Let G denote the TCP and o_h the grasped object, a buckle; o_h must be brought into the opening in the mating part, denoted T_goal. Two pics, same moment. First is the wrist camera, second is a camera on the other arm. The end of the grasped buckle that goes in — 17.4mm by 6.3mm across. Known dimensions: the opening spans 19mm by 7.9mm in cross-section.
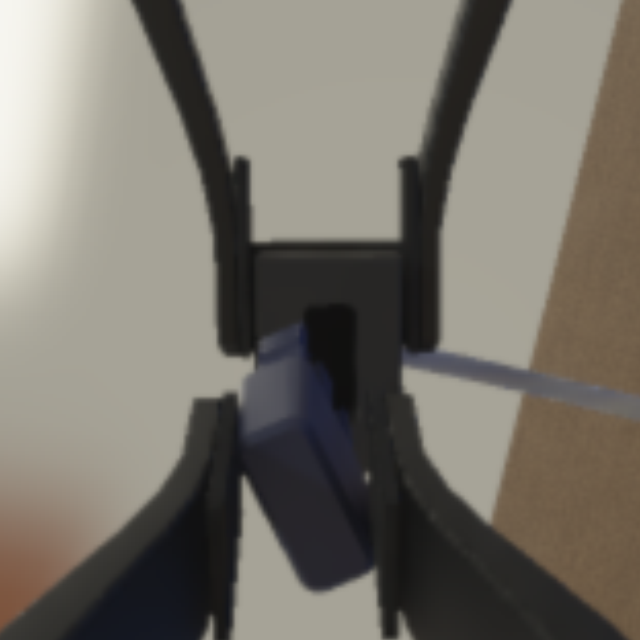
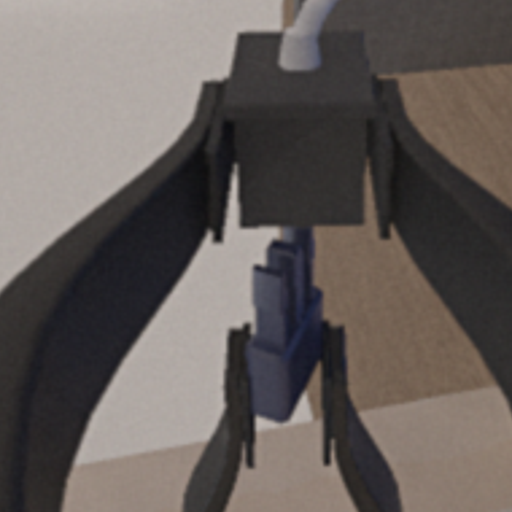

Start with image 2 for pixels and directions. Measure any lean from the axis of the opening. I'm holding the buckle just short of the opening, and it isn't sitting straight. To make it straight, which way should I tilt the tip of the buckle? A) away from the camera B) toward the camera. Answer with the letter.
A
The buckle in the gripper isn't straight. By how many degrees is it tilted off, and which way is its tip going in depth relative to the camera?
12°, tip toward the camera
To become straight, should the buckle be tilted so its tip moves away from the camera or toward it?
It should be tilted so its tip moves away from the camera.
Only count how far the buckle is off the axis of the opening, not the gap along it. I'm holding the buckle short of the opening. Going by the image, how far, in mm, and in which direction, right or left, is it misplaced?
3.8 mm, left
